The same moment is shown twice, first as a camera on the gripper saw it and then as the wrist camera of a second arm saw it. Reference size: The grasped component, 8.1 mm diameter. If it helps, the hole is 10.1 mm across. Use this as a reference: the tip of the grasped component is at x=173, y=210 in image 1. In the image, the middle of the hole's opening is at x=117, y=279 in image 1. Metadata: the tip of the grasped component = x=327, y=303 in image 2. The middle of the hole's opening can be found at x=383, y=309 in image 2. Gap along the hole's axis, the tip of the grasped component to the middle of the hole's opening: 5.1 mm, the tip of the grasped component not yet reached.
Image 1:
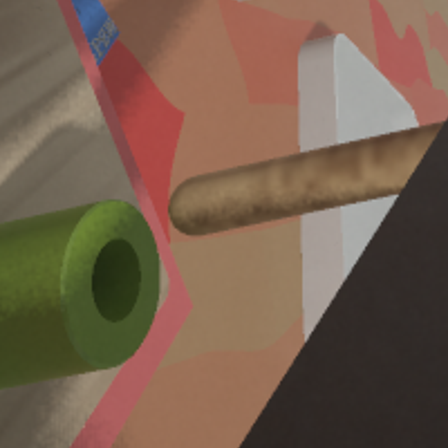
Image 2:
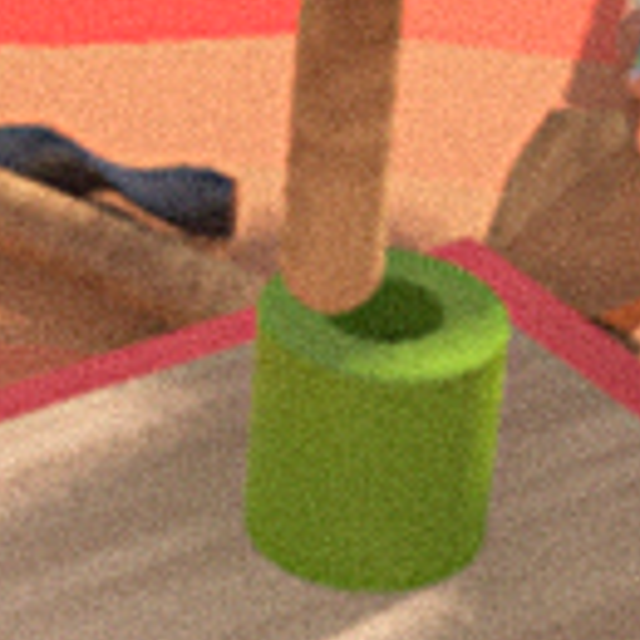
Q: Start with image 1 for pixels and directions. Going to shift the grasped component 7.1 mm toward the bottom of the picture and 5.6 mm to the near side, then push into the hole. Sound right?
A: Yes. It's already straight, so go ahead.
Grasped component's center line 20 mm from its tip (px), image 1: x=307, y=181
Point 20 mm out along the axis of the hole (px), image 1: x=260, y=249
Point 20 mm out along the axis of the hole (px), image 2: x=403, y=90
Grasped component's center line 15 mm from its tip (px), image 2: x=341, y=135
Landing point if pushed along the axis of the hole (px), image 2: x=323, y=358
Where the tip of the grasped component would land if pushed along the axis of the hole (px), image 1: x=140, y=218
